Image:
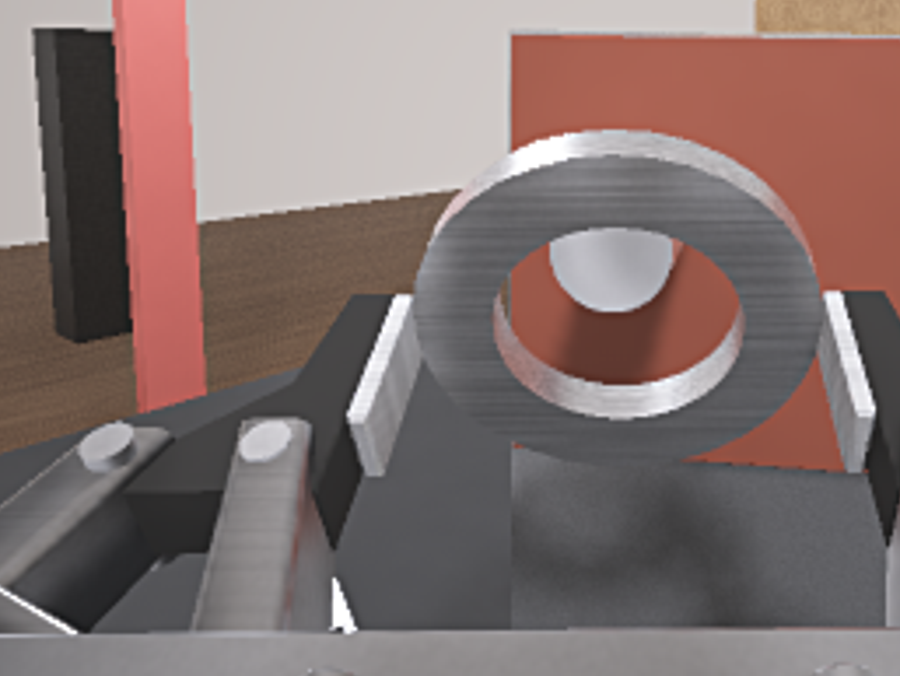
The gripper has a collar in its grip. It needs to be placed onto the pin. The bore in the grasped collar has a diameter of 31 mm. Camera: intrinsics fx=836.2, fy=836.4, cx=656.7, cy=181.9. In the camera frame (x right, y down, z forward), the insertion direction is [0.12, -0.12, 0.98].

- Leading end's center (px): (620, 299)
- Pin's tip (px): (610, 251)
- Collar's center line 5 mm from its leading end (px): (618, 325)
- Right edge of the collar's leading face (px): (814, 291)
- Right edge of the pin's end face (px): (672, 253)
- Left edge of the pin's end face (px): (549, 249)
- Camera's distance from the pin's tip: 13.9 cm
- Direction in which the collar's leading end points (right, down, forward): [0.00, -0.53, 0.85]
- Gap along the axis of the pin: 30 mm
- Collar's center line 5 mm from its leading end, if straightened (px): (613, 310)
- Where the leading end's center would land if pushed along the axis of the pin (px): (650, 252)
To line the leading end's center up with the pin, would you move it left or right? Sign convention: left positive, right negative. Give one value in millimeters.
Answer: 7
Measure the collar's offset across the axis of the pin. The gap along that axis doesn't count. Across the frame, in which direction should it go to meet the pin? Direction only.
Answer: left
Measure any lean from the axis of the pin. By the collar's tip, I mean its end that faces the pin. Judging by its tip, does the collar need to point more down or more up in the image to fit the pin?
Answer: down
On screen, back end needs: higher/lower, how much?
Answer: Higher, 25°
